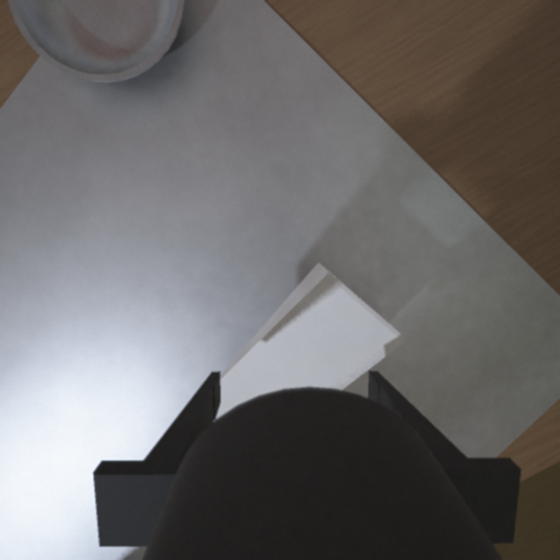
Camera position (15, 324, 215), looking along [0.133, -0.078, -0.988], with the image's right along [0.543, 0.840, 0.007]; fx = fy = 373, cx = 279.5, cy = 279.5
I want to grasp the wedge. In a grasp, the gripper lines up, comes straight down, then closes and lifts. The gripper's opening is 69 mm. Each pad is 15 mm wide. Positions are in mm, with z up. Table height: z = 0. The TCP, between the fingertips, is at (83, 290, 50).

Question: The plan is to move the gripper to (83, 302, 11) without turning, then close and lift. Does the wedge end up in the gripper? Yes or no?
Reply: No
